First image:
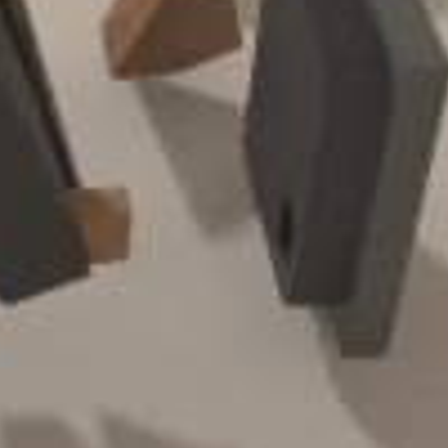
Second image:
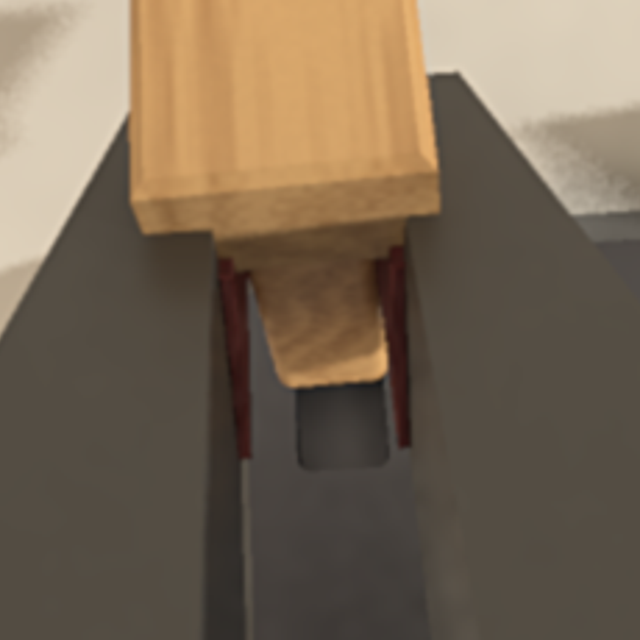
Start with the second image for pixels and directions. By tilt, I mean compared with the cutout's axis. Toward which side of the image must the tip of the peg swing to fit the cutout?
Left
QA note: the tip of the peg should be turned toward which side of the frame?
Left
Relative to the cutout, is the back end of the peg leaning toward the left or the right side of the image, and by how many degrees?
Toward the left side, 2 degrees
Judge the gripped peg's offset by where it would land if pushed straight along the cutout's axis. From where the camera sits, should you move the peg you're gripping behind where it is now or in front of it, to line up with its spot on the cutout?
Behind
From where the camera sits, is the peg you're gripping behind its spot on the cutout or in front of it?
In front
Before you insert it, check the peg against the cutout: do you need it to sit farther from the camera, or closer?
Farther
